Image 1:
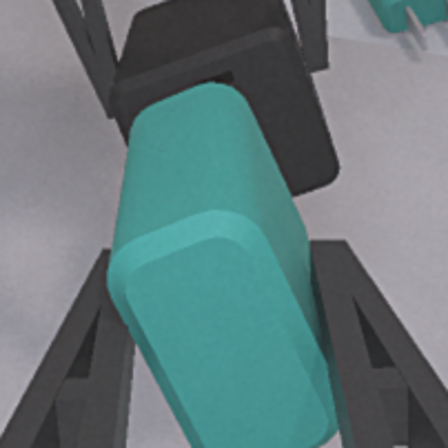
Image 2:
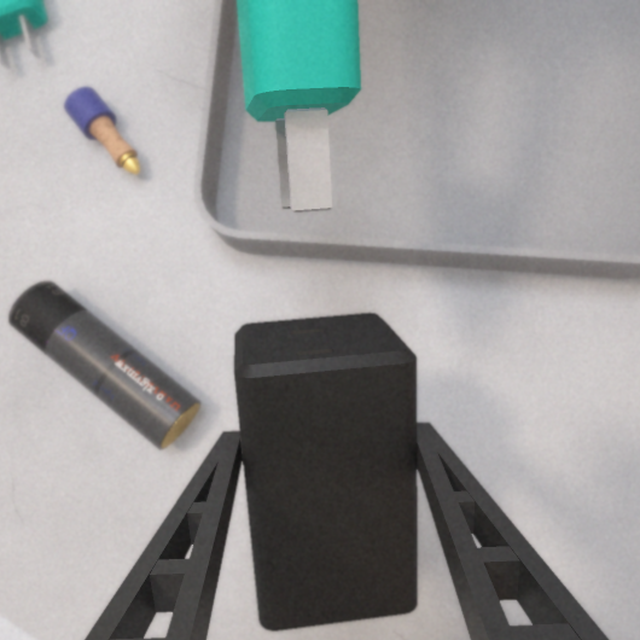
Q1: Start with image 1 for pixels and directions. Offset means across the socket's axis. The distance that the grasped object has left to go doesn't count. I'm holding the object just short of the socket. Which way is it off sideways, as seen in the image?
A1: Left.
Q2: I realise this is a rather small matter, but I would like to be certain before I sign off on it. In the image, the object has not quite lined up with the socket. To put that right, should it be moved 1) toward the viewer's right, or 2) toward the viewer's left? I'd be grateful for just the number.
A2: 1
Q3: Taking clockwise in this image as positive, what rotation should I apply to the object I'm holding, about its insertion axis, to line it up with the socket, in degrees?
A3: +3°
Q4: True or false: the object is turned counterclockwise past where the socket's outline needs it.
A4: True
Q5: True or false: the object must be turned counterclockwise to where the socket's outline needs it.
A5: False
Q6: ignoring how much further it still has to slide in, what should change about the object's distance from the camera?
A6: make it farther
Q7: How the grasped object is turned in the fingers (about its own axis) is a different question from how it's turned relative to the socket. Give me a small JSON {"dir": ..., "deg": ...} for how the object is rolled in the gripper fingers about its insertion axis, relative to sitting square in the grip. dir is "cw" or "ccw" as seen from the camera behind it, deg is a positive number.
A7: {"dir": "ccw", "deg": 21}
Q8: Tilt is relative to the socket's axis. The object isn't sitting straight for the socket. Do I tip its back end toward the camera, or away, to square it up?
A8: Toward
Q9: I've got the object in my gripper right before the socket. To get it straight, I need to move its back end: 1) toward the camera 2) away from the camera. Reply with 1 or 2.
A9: 1
